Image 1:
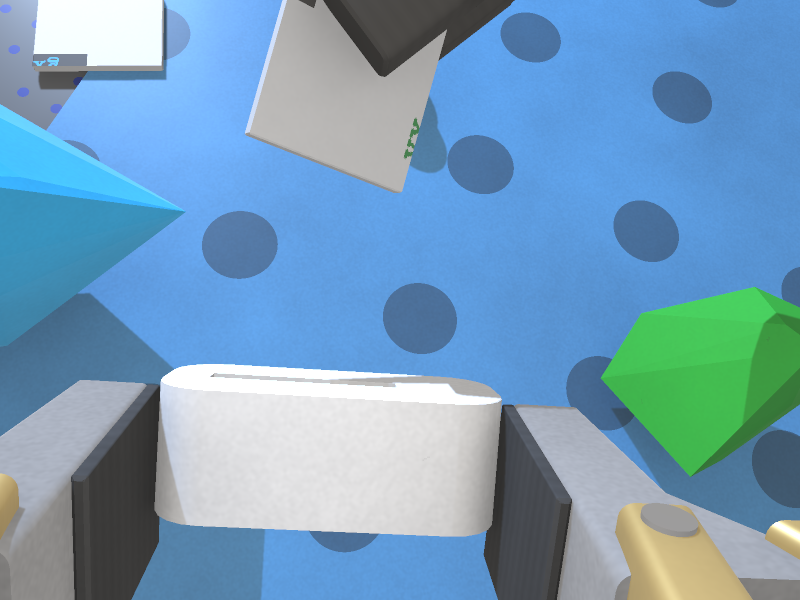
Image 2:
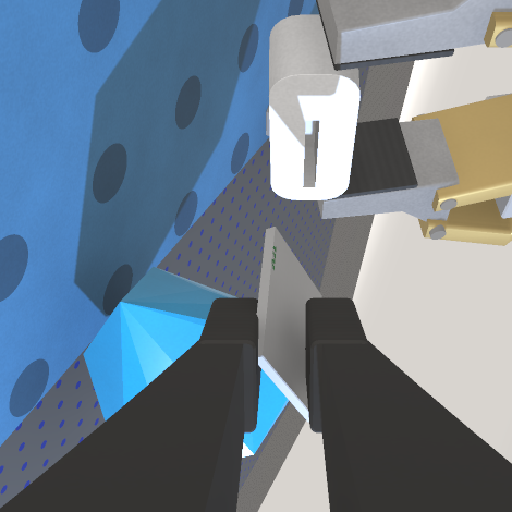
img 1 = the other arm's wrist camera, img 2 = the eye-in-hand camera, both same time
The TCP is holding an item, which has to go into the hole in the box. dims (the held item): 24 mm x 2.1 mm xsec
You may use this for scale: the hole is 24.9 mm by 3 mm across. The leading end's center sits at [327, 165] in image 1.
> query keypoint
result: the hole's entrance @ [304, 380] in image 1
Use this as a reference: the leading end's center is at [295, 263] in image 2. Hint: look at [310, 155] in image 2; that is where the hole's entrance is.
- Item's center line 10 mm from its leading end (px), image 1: [346, 97]
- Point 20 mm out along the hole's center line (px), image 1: [314, 233]
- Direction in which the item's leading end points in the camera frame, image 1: [-0.27, 0.96, -0.02]
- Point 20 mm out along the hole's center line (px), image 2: [312, 228]
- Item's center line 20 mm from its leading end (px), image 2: [290, 339]
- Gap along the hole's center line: 29.6 mm
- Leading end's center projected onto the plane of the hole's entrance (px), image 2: [294, 153]
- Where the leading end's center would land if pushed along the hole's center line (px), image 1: [313, 375]
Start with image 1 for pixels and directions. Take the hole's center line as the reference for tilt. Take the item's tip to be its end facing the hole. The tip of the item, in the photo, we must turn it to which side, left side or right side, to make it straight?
right
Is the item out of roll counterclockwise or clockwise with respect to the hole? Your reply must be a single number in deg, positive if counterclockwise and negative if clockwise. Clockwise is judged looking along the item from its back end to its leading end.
26
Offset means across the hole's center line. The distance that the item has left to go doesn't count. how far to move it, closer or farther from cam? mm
closer, 3.8 mm
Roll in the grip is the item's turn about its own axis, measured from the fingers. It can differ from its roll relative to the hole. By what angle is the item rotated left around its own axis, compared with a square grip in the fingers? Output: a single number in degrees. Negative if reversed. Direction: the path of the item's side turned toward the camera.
-26
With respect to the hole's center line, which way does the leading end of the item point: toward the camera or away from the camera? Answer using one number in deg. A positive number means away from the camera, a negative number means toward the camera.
-3
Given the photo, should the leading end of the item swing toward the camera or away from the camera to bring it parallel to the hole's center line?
Away
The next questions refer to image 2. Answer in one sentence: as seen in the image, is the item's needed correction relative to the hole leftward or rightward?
Its needed correction is rightward.
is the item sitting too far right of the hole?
no
